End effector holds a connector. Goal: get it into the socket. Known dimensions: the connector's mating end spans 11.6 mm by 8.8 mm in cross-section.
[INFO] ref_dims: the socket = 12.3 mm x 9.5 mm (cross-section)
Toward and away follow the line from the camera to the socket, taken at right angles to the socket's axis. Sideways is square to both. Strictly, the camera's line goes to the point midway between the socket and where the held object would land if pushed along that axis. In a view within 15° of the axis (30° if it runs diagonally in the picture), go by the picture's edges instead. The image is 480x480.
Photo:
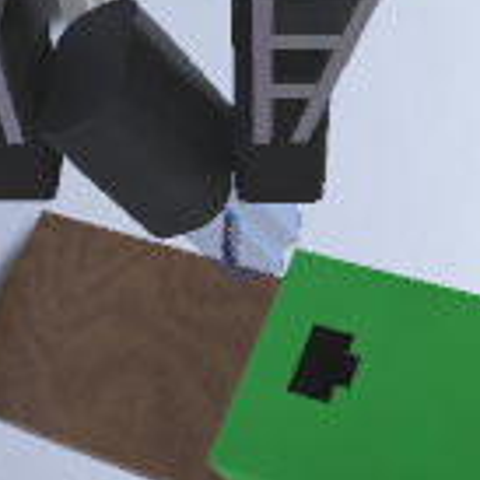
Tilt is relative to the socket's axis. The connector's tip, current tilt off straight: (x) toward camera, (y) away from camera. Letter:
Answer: x
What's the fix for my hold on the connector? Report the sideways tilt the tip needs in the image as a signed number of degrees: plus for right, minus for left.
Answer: -16°
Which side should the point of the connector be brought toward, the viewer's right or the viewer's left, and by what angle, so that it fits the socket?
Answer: The viewer's left, 16°
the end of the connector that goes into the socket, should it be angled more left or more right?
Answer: left
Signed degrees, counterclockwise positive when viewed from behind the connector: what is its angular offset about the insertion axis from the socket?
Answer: +22
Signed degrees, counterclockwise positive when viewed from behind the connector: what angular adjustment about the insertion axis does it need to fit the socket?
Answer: -22
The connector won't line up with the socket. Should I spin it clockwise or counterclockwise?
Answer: Spin it 22° clockwise.
